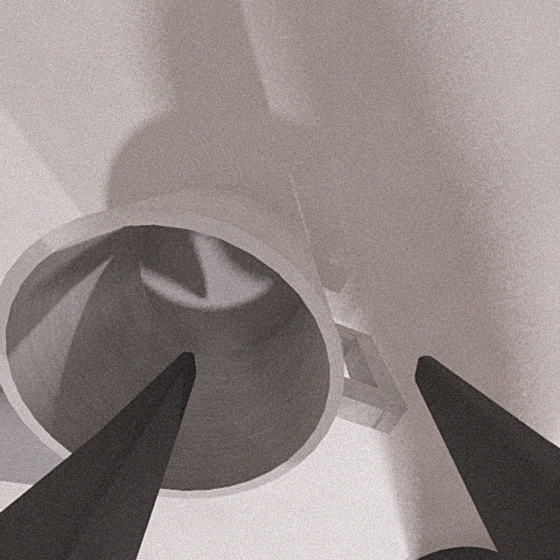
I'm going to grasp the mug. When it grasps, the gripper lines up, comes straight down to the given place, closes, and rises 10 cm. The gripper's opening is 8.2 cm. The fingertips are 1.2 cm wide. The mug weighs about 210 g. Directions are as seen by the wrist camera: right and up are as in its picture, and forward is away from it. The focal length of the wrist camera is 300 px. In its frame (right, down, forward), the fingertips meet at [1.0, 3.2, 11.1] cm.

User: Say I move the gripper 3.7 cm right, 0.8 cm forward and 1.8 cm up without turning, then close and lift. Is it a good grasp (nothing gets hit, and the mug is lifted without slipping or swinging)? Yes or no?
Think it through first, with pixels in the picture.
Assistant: Open fingertips: [294, 311] and [499, 315]
Their height above the table: 3.0 cm
Way in: clear.
The fingers overlap it by 4.7 cm from their tips.
Width at the pads: 1.5 cm
Once gripped, the pads press on it about 5° from head-on.
Weight: about 210 g
Center of mass: [225, 308], 3.6 cm horizontally from the middle of where it's gripped
The pads can hold that.
Answer: Yes
